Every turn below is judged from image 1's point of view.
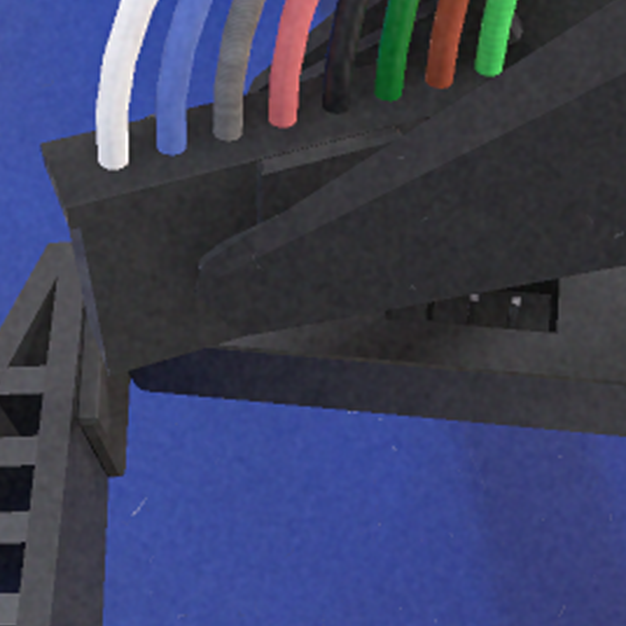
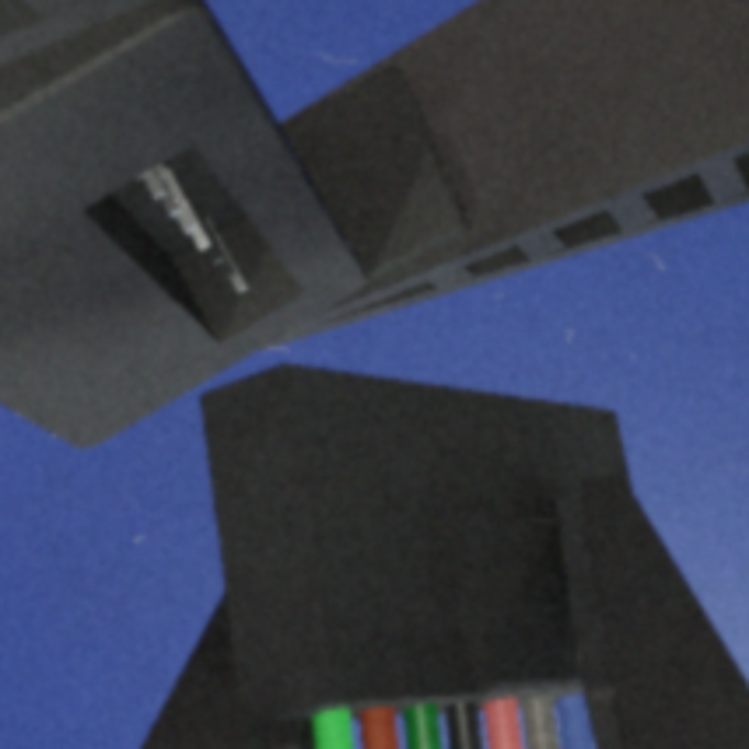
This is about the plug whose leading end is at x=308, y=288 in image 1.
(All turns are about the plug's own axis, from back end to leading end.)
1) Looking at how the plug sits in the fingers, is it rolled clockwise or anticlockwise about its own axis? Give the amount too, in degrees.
29° anticlockwise

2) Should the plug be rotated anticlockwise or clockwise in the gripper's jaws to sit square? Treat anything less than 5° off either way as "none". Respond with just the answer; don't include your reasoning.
Clockwise
